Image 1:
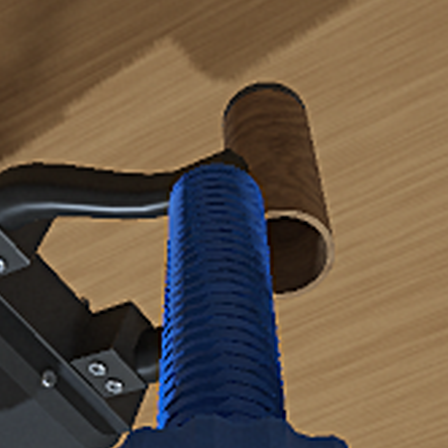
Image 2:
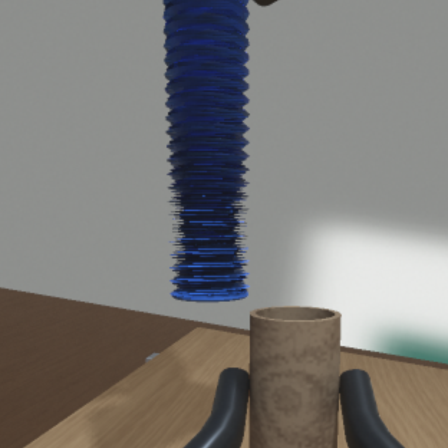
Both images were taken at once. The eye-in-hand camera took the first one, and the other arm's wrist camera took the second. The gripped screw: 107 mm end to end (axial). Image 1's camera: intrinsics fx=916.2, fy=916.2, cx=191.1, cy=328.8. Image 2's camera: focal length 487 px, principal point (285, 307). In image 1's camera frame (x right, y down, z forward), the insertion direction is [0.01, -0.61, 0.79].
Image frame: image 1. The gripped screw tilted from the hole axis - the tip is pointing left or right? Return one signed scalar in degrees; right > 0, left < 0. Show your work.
Tip at (216, 203)
50 mm back along its center line: (220, 355)
If it were straight, that would be at (220, 355)
The difference has a component of 0.2 px left
At about 6.02 px/mm, that's 0.2 / 6.02 = 0.0 mm
Its back end leans asin(0.0 / 50) = 0° that way
Final answer: 0
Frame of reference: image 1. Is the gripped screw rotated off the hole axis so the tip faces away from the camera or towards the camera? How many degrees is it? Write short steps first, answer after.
If it were straight, the gripped screw would be seen about 30° from end-on
It's seen about 30° from end-on
Its back end leans 30 - 30 = 0°
Final answer: 0 degrees
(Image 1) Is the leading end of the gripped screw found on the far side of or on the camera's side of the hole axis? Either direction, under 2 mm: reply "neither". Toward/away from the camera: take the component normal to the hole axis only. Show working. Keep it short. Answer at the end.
Image 1: tip at (216, 203), hole at (281, 256)
Image 2: tip at (210, 296), hole at (295, 313)
Let g be the gap along the axis, d the offset away from image 1's camera, and s the offset to the right in image 1
s ≈ -13.1 mm
In image 1 it looks -12.7 mm out along the axis: 0.55 g + 0.83 d + 0.05 s = -12.7
In image 2 it looks 3.8 mm out along the axis: 0.99 g - 0.08 d + 0.15 s = 3.8
Solving: g = 4.4 mm, d = -17.4 mm
Final answer: Camera's side
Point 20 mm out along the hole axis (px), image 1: (288, 309)
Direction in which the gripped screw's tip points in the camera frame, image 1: [0.01, -0.61, 0.79]
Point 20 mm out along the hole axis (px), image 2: (296, 235)
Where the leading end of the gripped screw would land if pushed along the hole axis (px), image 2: (210, 314)
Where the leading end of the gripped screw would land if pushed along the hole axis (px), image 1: (216, 193)
